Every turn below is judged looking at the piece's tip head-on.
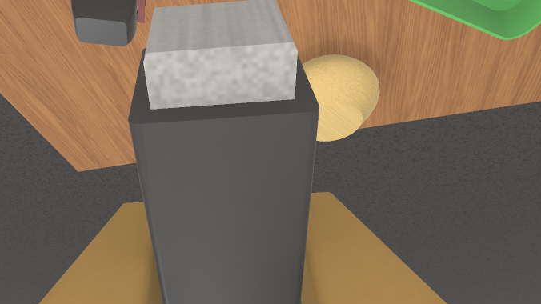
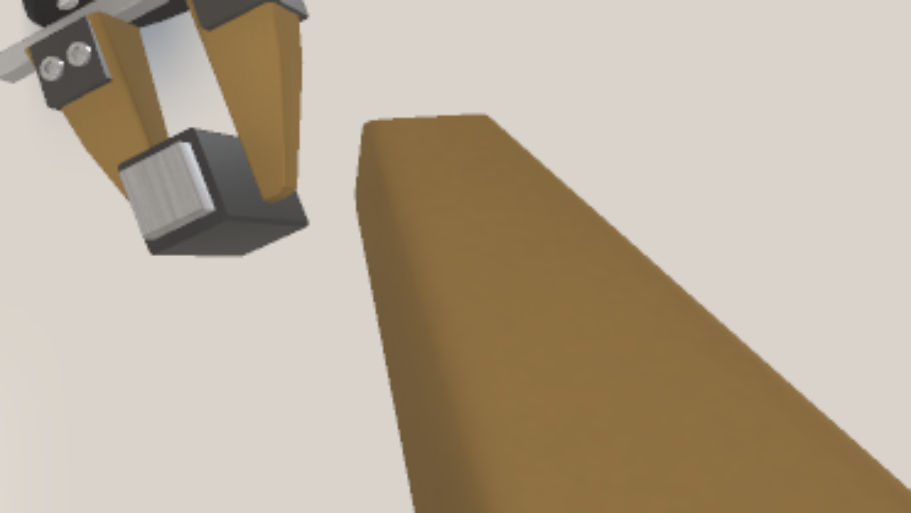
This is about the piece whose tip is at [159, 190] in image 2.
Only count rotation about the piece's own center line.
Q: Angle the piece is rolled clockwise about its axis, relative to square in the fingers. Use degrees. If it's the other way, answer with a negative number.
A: -1
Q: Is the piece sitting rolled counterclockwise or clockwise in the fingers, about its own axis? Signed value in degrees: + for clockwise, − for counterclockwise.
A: -1
